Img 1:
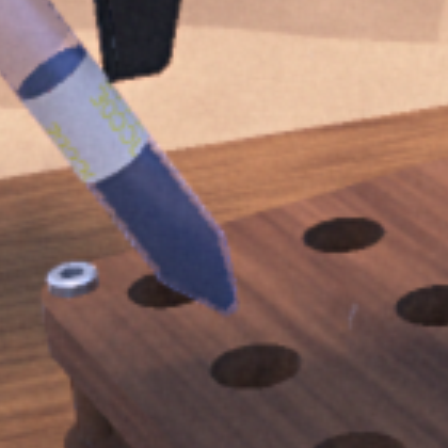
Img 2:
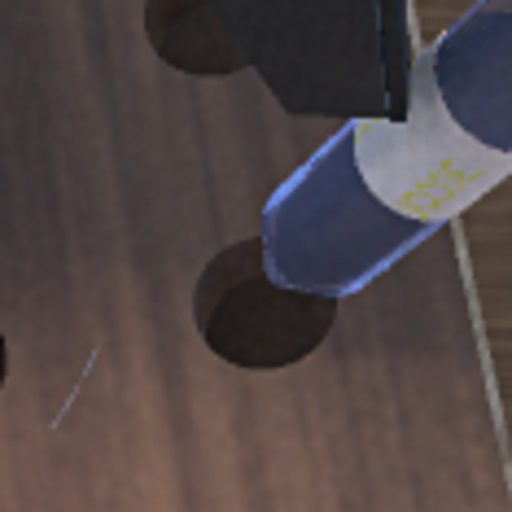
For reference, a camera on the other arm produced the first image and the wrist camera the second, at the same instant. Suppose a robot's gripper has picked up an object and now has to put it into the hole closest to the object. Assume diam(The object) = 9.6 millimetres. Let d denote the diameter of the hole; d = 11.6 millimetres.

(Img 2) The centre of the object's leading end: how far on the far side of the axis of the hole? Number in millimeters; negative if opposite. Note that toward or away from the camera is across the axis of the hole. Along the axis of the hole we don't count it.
-1.2

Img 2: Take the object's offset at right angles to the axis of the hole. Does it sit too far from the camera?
No.

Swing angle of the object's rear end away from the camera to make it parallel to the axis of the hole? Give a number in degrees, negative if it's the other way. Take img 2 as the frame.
9.5
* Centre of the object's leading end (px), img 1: [231, 308]
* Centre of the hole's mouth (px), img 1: [255, 365]
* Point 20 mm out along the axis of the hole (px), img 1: [238, 220]
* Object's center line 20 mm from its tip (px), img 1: [140, 188]
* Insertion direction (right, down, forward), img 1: [0.09, 0.92, 0.39]
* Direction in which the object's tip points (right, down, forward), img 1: [0.52, 0.74, 0.42]
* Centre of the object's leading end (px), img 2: [280, 271]
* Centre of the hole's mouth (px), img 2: [265, 302]
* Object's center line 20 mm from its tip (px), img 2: [386, 181]
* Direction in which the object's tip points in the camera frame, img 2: [-0.46, 0.29, 0.84]
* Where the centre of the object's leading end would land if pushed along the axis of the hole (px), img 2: [290, 310]
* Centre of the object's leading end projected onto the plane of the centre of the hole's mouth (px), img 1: [238, 366]
